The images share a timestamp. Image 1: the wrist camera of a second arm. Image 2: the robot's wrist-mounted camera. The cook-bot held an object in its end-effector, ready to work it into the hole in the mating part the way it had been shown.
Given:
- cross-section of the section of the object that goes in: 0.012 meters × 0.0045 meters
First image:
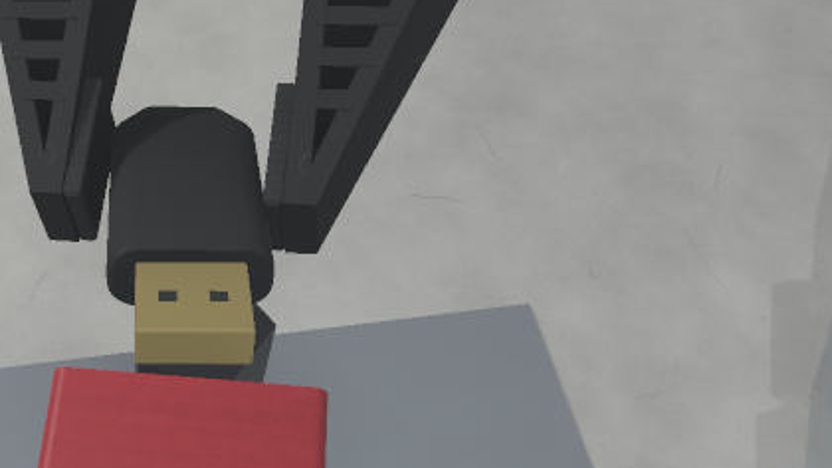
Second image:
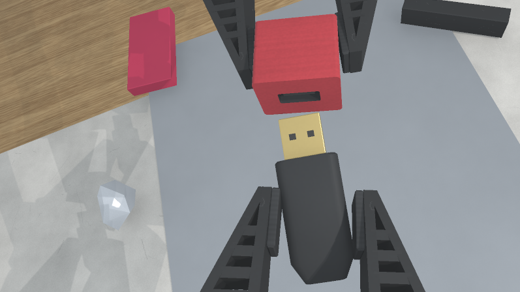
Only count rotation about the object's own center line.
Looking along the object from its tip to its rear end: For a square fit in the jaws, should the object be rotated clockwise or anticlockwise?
Anticlockwise

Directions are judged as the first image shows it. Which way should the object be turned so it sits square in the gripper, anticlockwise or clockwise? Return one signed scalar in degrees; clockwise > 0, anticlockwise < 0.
-4
